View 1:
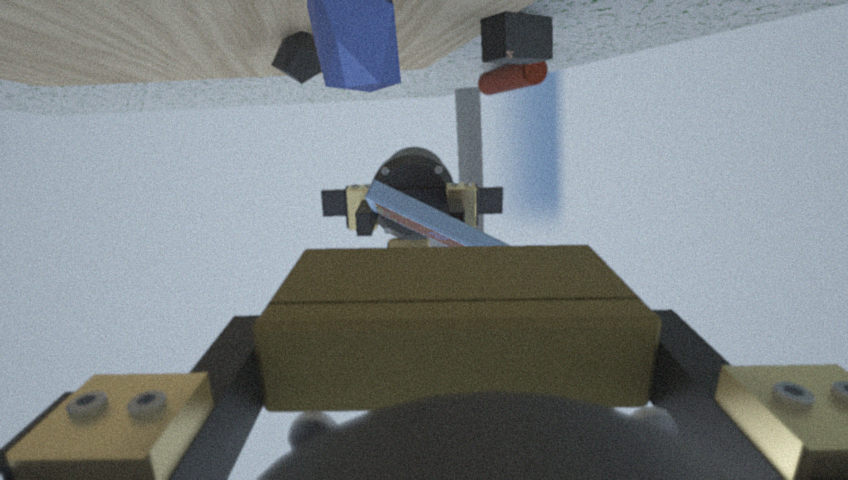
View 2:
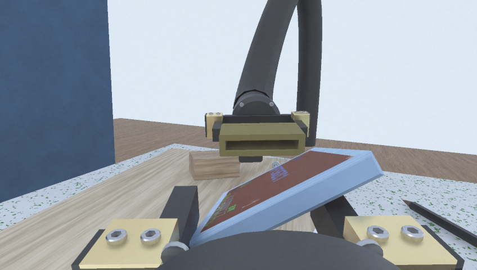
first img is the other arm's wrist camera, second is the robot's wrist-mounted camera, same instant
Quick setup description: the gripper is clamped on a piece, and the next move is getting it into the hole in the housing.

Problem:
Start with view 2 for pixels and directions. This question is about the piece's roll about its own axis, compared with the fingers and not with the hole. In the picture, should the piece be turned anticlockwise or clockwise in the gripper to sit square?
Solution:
clockwise

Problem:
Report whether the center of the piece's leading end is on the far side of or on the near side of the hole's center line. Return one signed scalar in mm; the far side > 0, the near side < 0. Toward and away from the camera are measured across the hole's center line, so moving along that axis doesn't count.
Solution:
-4.0

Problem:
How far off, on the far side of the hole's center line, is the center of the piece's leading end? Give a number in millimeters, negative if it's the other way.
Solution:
-4.0

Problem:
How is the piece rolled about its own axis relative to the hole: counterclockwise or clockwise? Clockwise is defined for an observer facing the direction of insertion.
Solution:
Counterclockwise

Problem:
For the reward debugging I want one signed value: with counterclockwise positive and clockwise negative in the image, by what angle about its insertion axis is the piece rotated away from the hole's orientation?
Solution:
27°

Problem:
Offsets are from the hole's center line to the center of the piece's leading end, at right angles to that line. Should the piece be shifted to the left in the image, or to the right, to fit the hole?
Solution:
It should be shifted to the left.

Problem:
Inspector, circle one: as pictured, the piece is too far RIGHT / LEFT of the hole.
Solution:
Right

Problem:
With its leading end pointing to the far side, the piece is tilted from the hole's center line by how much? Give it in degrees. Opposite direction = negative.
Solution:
19

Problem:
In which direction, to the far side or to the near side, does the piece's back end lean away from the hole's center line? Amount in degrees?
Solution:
19° to the near side

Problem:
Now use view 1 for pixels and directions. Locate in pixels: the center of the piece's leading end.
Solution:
[439, 221]

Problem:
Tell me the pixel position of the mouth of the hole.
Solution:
[446, 281]

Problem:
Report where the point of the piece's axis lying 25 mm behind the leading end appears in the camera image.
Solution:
[433, 223]

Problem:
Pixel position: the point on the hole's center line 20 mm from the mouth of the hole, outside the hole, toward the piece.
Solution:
[444, 255]

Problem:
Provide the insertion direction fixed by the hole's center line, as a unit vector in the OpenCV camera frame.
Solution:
[0.00, 0.32, -0.95]

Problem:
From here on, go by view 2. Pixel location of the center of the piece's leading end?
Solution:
[271, 176]

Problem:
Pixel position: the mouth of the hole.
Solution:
[262, 145]

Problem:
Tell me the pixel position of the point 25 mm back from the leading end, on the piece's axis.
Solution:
[273, 181]

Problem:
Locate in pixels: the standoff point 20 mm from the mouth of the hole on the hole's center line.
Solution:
[264, 153]

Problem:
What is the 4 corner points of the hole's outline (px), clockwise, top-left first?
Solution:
[225, 141], [298, 140], [298, 149], [225, 150]

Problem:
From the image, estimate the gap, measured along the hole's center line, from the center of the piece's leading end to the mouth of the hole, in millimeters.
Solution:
70.5

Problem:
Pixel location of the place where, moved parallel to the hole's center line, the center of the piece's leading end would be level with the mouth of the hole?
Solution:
[262, 140]

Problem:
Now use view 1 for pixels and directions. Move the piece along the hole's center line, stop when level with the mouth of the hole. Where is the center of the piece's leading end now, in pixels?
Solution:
[447, 295]
